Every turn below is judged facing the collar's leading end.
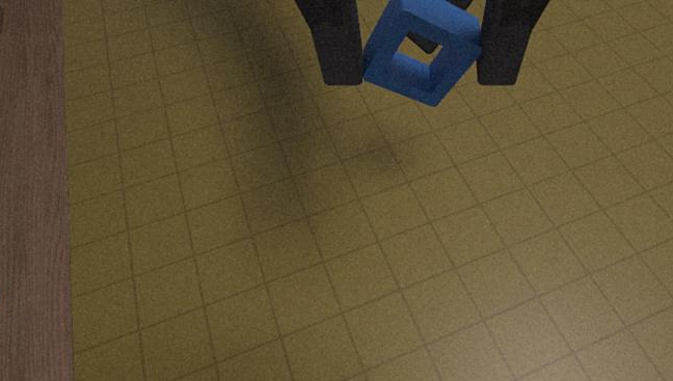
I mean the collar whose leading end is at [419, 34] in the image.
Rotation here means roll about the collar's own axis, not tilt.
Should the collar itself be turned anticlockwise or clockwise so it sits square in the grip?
clockwise
